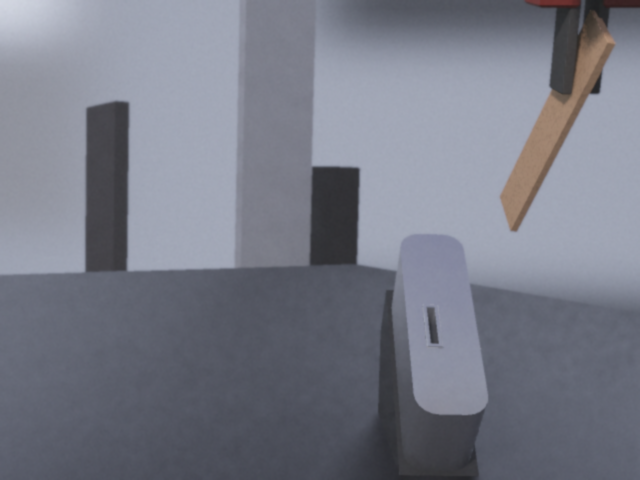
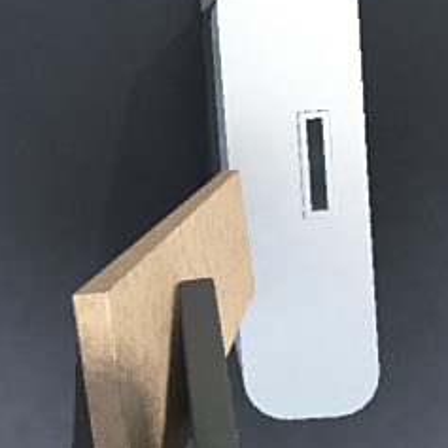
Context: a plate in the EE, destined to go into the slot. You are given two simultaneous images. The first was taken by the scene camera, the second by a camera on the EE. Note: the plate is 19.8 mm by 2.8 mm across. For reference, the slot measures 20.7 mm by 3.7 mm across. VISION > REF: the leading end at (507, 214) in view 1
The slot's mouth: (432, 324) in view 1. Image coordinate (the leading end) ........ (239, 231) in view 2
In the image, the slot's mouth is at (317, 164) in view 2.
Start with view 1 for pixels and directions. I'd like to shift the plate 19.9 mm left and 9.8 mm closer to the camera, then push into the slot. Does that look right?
No. Swing the plate's tail end 10° left and 4° closer to the camera, pivoting on its leading end. Turn it 4° clockwise, as seen from its tail end. Then make that move, and slide it straight in.
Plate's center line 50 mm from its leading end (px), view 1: (559, 113)
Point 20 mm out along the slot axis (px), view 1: (438, 295)
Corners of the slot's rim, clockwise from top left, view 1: (426, 306), (434, 307), (439, 343), (430, 343)
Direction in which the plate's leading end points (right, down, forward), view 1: [-0.22, 0.70, 0.68]
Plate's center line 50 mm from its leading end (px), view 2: (186, 307)
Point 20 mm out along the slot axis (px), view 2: (330, 172)
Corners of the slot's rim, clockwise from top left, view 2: (306, 119), (322, 118), (328, 209), (311, 210)
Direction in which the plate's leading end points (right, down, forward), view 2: [0.22, -0.10, 0.97]
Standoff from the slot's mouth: 64.5 mm
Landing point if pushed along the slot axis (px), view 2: (221, 188)
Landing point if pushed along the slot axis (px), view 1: (480, 319)
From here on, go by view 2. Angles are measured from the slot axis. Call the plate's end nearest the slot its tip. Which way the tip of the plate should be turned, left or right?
It should be turned to the left.
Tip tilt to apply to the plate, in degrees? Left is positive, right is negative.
+10°
